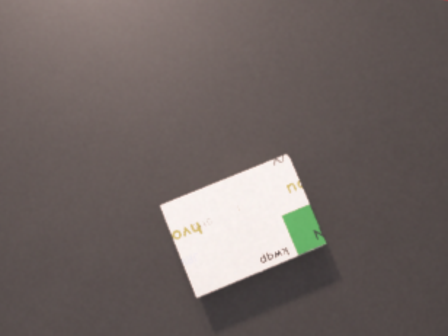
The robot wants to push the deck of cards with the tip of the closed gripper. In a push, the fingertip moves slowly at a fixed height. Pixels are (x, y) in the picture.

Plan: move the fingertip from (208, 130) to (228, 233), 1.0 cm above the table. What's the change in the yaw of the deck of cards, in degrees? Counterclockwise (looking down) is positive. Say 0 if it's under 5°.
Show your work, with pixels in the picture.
In the picture, it goes mostly down.
The center of mass is at (243, 226).
The push's line passes left of the center of mass.
Pushing down, left of the center of mass, turns it counterclockwise.
Answer: 16
